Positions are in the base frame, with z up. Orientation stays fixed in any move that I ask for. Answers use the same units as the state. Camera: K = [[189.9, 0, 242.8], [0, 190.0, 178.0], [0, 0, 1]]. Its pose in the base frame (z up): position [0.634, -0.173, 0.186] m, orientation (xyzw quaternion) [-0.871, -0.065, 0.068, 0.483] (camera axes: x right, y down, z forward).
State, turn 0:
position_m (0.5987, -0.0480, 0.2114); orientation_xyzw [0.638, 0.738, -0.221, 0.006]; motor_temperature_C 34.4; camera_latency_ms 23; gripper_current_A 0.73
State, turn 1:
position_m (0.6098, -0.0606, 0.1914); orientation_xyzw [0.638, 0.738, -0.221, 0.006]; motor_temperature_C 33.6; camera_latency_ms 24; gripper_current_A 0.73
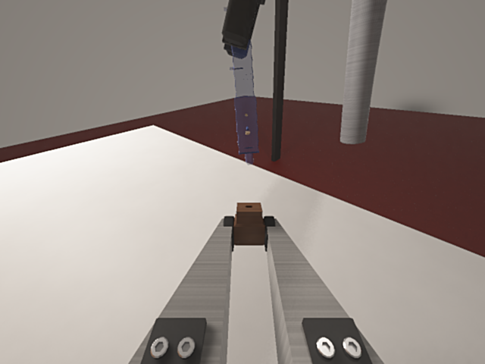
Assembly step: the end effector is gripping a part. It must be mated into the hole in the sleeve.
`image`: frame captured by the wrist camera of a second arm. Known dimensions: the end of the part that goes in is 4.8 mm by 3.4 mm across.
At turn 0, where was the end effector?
(0.5987, -0.0480, 0.2114)
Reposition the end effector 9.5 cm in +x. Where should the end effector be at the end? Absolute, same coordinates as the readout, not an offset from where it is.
(0.7048, -0.0606, 0.1914)
